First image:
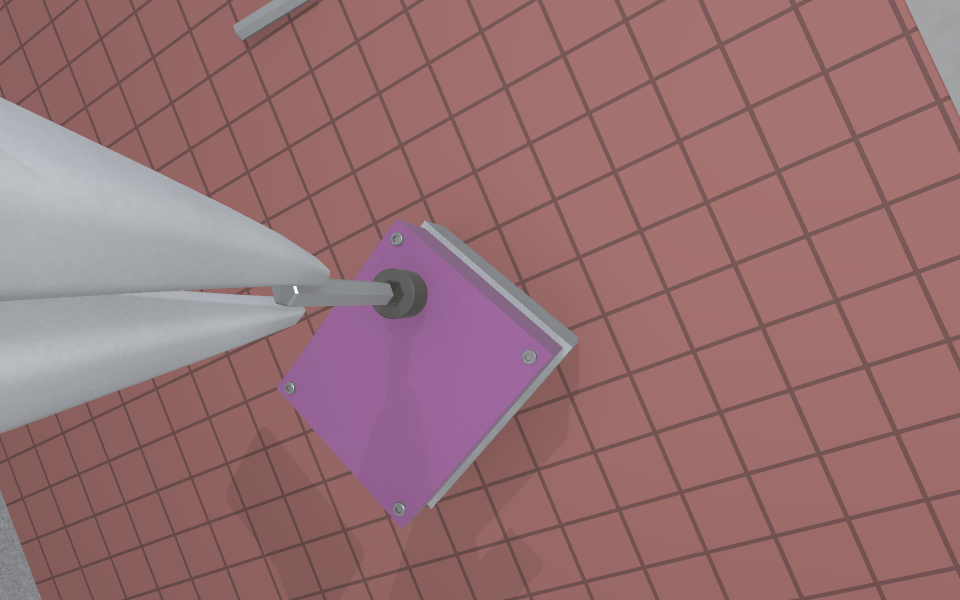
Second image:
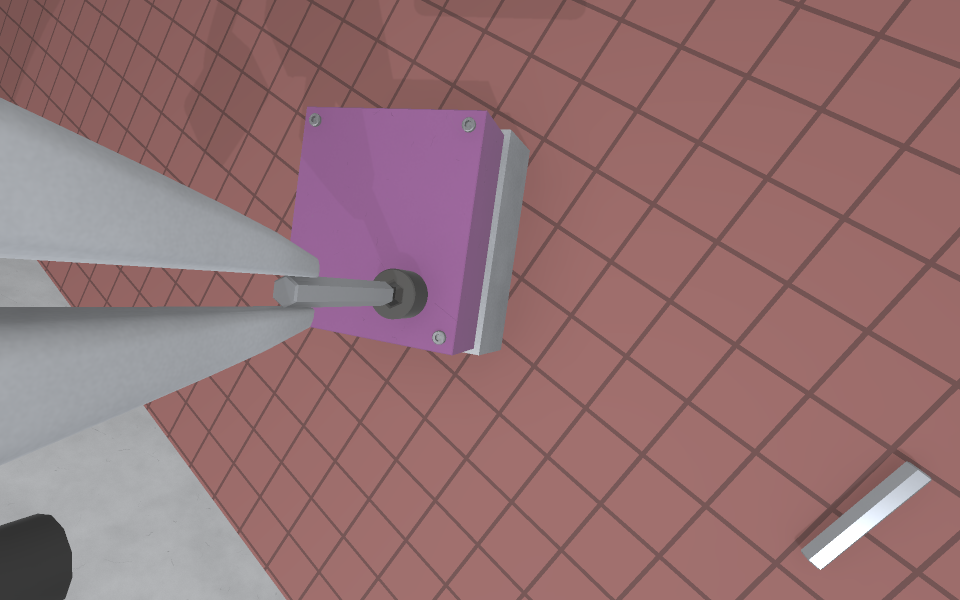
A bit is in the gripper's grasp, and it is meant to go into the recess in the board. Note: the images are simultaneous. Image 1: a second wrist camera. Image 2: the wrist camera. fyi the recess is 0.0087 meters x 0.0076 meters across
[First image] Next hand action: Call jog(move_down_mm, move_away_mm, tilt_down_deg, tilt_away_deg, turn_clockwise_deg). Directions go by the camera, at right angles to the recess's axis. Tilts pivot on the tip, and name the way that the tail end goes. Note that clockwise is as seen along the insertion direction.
jog(0.0, 0.0, 0, 1, 0)
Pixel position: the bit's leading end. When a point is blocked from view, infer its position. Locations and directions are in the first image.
(383, 293)
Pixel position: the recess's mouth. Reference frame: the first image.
(391, 293)
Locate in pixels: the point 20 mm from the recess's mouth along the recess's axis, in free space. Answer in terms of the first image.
(357, 292)
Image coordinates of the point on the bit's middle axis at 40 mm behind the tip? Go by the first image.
(299, 291)
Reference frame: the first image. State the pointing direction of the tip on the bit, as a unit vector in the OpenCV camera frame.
[0.31, 0.00, 0.95]
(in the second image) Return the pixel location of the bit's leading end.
(384, 293)
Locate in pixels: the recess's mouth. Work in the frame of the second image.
(391, 293)
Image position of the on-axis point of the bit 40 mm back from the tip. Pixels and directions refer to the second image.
(300, 291)
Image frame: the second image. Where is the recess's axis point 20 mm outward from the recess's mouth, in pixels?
(358, 292)
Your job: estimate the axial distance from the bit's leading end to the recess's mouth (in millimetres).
4.9 mm
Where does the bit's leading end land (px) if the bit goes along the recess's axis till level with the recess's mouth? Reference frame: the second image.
(391, 293)
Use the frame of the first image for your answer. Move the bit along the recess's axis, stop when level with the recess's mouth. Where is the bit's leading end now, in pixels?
(391, 293)
